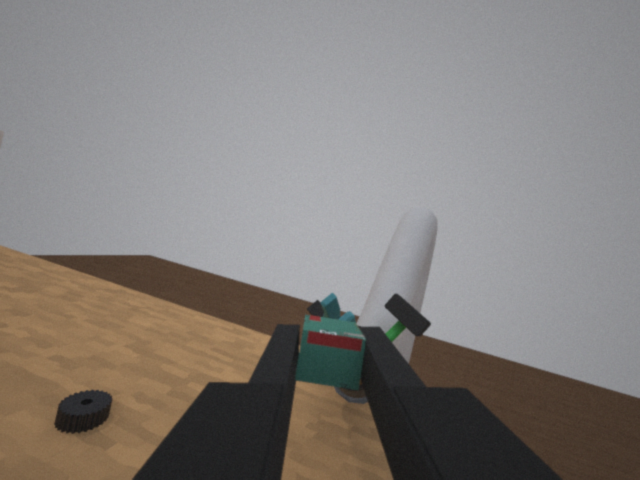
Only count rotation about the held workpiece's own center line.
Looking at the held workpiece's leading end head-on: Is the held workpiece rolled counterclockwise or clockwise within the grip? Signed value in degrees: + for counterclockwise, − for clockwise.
7

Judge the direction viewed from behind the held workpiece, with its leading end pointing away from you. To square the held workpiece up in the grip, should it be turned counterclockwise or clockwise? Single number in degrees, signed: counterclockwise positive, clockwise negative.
7

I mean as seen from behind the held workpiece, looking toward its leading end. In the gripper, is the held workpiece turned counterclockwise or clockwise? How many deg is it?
clockwise, 7°

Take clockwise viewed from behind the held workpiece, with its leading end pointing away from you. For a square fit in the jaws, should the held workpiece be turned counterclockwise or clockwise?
counterclockwise

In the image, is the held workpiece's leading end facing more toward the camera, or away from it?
away
